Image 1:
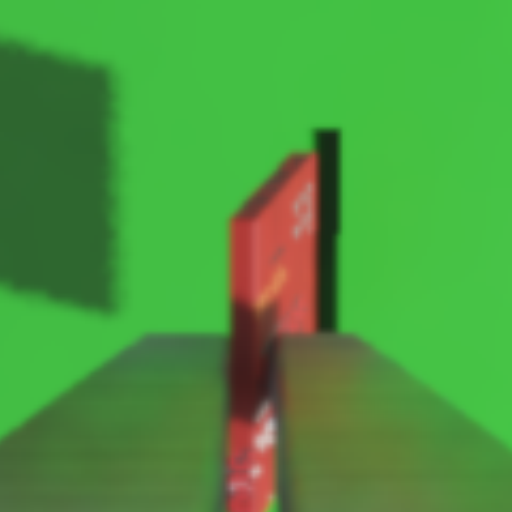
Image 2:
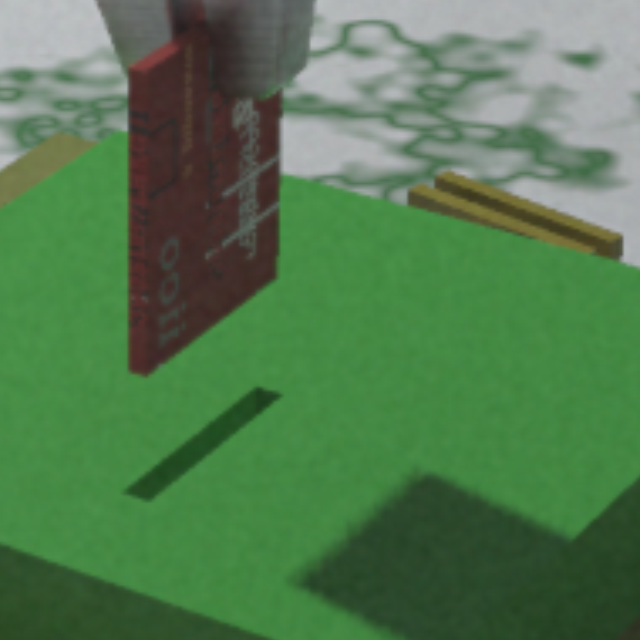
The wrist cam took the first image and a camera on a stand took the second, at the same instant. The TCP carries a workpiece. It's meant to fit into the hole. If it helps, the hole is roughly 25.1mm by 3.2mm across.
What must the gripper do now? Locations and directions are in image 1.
It's lined up and straight, so push it straight in.
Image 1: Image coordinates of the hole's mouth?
(323,256)
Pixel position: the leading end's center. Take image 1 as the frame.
(302,282)
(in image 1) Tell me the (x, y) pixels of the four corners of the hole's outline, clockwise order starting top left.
(308,127), (341,128), (337,381), (305,379)
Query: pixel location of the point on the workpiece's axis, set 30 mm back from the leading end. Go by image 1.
(247,371)
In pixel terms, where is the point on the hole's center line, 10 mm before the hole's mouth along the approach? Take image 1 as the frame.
(309,278)
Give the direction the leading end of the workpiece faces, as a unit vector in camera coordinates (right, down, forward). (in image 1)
[0.14, -0.25, 0.96]
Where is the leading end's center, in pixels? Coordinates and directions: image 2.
(204,325)
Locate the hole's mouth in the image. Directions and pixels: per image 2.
(204,442)
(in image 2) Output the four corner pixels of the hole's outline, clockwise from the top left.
(121,492), (256,386), (283,394), (149,501)
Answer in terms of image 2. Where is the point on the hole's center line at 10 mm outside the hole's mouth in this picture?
(205,354)
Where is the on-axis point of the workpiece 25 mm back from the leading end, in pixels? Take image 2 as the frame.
(207,91)
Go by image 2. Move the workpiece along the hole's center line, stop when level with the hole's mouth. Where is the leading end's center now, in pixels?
(203,444)
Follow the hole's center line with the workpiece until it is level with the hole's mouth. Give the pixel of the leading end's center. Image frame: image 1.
(322,252)
